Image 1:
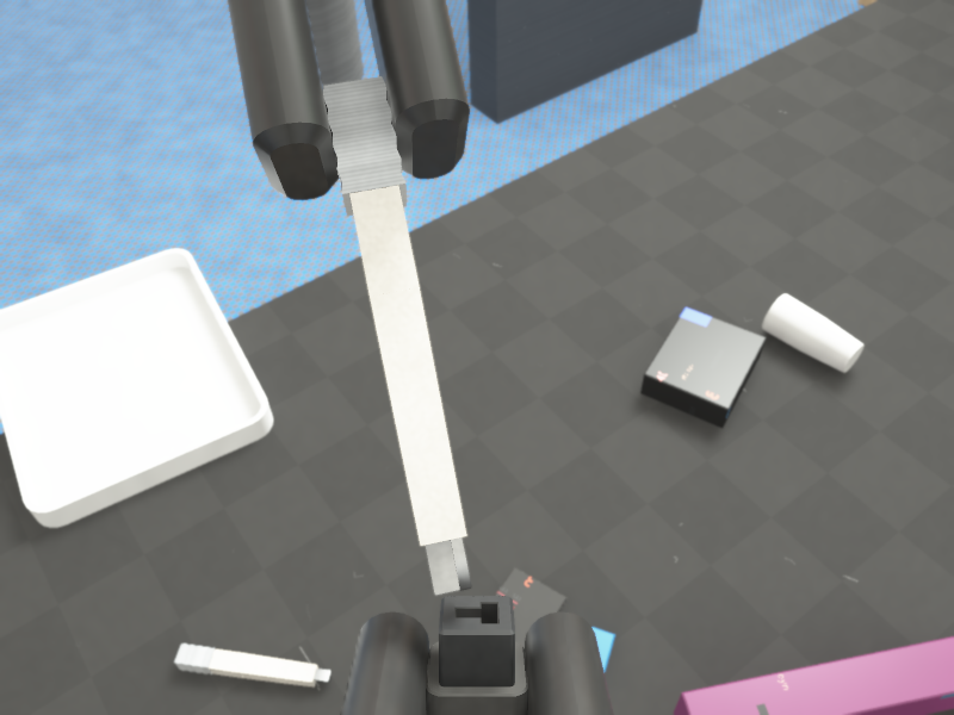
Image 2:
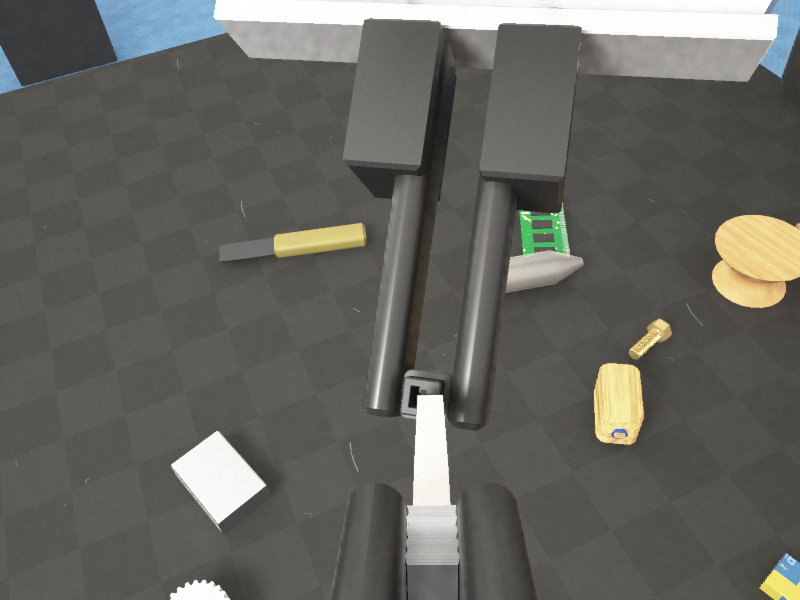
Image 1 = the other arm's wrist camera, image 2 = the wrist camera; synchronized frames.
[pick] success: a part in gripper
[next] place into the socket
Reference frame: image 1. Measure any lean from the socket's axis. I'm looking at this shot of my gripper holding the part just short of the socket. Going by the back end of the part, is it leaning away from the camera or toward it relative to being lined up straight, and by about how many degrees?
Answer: Away from the camera, 21°
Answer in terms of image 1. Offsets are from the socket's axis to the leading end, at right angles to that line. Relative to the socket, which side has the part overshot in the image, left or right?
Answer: Left
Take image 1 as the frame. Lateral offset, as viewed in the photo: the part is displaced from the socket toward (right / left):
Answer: Left
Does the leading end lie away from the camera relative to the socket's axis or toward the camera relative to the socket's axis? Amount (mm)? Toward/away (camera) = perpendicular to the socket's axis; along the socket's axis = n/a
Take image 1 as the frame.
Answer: Toward, 1 mm
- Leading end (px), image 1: (452, 590)
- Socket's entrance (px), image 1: (477, 612)
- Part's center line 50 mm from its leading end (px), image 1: (370, 176)
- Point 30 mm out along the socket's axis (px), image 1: (477, 356)
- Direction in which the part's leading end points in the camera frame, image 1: [0.20, 0.97, -0.15]
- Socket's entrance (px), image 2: (420, 397)
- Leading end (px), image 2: (430, 397)
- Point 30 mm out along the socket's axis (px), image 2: (391, 407)
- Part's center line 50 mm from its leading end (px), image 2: (432, 539)
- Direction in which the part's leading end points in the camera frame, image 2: [0.03, -0.30, 0.95]
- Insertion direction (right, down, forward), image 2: [0.20, 0.07, 0.98]
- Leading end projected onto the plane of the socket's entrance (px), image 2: (432, 397)
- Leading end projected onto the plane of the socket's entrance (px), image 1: (453, 614)
